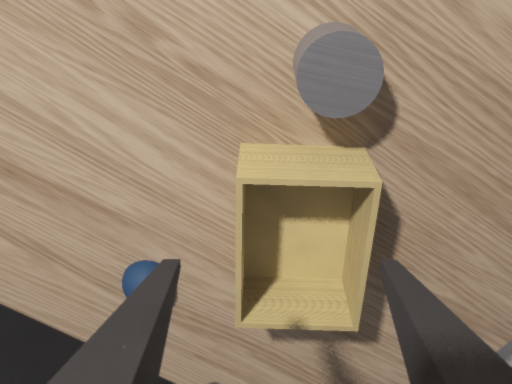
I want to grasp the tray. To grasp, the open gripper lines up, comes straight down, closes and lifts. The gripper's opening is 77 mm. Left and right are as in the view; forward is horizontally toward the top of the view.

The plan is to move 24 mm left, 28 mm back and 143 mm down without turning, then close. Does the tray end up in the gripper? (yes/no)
yes
